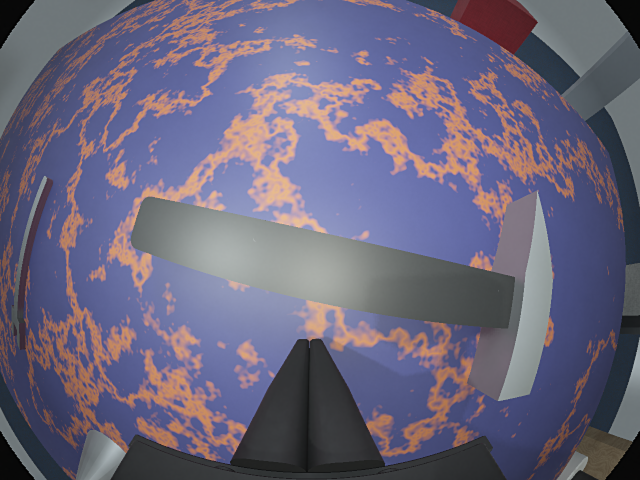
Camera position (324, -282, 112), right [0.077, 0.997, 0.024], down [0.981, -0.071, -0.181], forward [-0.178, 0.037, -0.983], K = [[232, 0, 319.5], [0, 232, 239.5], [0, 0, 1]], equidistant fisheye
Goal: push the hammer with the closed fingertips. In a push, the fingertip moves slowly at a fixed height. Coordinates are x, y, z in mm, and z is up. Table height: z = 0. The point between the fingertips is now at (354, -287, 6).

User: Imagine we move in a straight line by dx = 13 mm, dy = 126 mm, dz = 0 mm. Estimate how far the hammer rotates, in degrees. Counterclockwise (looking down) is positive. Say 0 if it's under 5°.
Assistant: 30

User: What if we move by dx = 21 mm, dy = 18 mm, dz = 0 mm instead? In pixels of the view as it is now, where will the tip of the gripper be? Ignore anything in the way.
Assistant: (350, 382)

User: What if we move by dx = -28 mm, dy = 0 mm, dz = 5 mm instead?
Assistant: (304, 287)
